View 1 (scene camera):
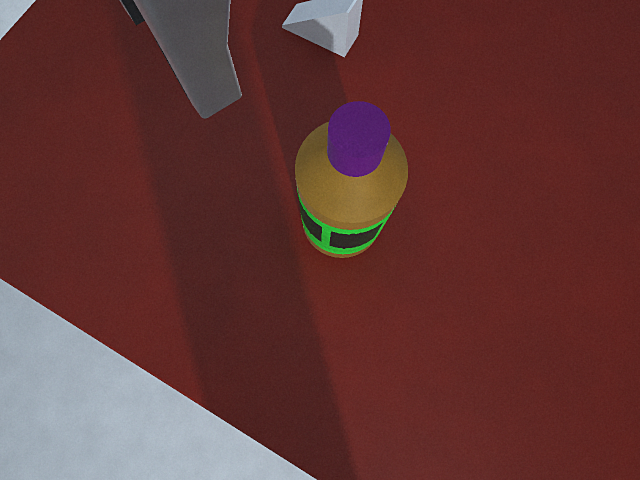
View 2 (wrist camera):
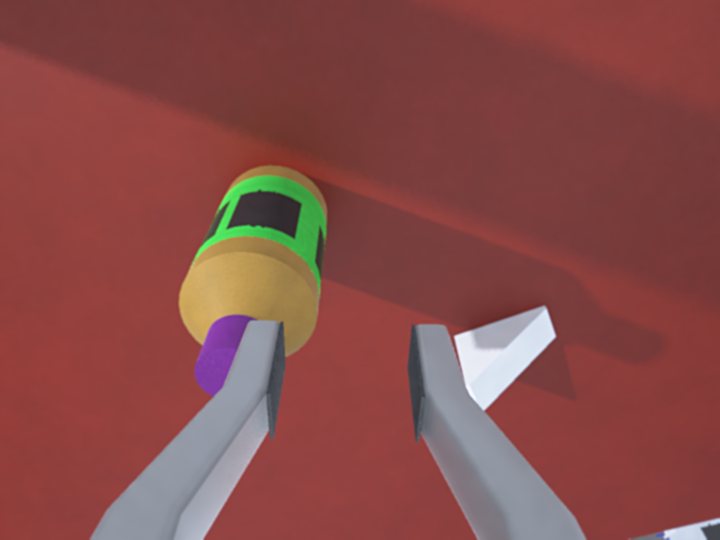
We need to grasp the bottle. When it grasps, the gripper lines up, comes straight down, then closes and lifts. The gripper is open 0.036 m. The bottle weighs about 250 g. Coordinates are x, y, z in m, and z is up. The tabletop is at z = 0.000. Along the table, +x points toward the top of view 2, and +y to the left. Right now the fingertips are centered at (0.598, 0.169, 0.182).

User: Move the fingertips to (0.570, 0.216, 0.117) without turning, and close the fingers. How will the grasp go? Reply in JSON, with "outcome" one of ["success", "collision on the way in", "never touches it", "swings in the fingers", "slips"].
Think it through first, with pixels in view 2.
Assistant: Open fingertips: (191, 296) and (279, 298)
Their height above the table: 0.117 m
Way in: clear.
The fingers overlap it by 0.025 m from their tips.
They meet a corner or a slope.
That's too steep for friction to hold.
Answer: {"outcome": "slips"}

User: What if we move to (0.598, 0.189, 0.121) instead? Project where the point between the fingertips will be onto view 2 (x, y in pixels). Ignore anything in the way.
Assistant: (295, 243)

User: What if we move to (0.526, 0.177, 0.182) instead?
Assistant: (325, 502)

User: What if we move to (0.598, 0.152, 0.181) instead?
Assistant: (404, 343)

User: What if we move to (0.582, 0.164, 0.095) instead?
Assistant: (362, 245)
